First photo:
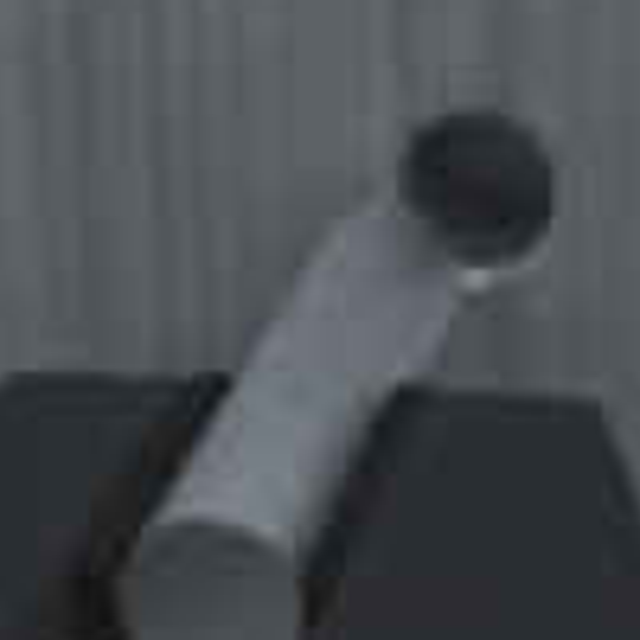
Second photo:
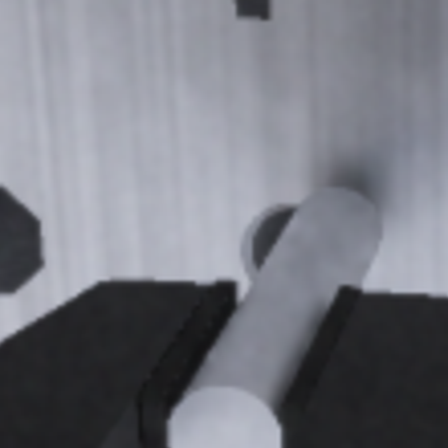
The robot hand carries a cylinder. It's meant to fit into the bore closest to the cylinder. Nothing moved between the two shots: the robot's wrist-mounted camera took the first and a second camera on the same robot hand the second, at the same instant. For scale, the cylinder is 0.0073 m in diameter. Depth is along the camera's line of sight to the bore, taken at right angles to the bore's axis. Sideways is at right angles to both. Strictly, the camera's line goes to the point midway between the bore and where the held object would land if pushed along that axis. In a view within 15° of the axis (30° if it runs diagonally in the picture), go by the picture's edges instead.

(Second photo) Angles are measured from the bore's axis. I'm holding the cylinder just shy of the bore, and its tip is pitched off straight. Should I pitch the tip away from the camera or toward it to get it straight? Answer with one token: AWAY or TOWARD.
TOWARD
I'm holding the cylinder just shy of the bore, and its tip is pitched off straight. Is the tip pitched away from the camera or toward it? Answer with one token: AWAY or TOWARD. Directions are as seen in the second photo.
AWAY
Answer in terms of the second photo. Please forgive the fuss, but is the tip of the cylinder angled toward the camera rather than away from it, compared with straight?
No
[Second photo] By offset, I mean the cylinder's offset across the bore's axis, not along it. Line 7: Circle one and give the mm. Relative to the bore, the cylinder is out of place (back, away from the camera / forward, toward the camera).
Forward, toward the camera, 5 mm
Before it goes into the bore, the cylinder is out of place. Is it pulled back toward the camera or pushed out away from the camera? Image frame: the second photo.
Pulled back
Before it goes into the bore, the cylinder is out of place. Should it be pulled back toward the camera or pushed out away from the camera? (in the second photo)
Pushed out
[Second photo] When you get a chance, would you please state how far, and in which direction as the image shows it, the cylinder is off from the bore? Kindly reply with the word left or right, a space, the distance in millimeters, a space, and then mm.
right 2 mm
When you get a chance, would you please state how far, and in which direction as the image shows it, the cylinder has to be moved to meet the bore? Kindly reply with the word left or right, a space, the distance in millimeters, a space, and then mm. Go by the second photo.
left 2 mm
